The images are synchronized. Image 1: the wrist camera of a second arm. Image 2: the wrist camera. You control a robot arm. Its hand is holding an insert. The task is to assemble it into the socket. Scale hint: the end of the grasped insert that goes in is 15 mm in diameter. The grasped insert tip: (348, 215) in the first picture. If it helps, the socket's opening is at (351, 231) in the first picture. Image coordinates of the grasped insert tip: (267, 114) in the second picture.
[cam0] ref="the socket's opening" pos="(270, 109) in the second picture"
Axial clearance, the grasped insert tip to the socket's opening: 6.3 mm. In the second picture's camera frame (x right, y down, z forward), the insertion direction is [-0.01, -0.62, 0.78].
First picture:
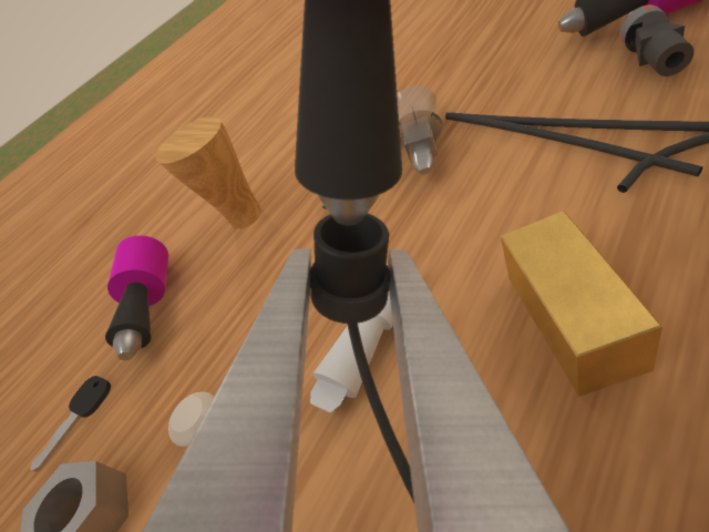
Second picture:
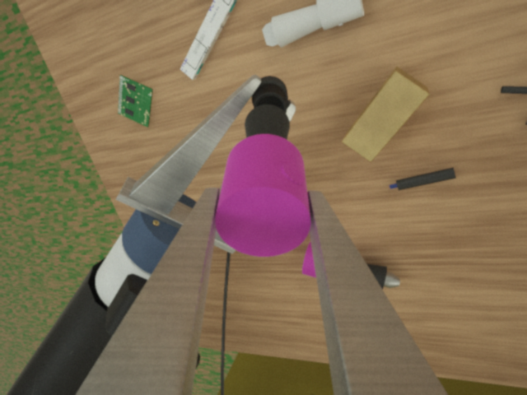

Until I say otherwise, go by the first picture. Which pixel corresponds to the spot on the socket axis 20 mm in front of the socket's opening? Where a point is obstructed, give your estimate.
(353, 164)
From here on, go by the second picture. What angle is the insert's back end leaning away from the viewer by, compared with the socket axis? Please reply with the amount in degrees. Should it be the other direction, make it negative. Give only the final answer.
0
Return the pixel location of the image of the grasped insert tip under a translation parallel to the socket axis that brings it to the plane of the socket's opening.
(267, 110)
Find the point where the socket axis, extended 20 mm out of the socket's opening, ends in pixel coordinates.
(271, 124)
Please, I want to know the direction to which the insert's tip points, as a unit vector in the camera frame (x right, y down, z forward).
[0.02, -0.62, 0.78]
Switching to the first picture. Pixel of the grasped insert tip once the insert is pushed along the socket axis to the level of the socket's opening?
(348, 235)
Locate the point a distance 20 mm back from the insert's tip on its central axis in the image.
(348, 143)
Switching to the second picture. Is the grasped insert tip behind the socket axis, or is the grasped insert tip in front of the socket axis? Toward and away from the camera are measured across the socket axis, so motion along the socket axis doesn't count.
behind
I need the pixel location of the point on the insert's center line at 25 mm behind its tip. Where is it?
(266, 135)
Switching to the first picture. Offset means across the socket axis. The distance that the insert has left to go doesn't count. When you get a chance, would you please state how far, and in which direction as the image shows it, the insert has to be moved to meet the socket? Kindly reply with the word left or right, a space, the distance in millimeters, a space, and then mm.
right 0.8 mm
